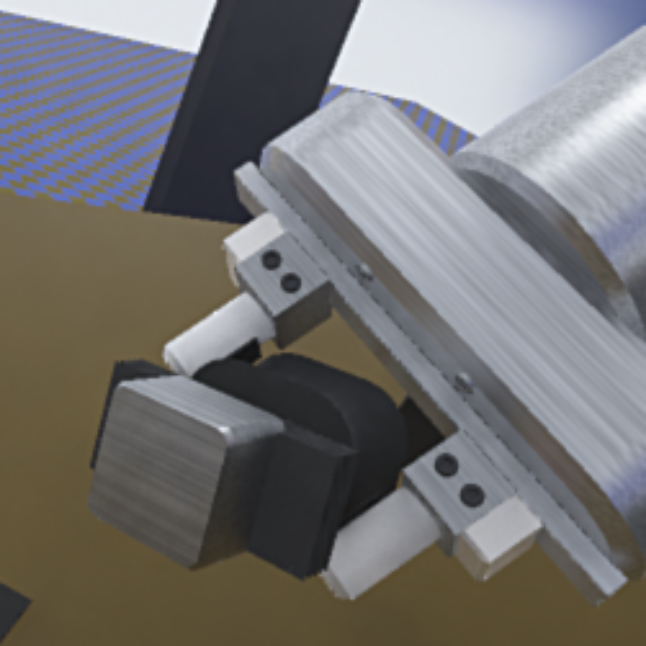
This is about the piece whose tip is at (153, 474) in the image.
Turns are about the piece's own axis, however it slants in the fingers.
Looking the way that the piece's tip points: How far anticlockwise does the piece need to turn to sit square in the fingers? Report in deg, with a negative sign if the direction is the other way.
+29
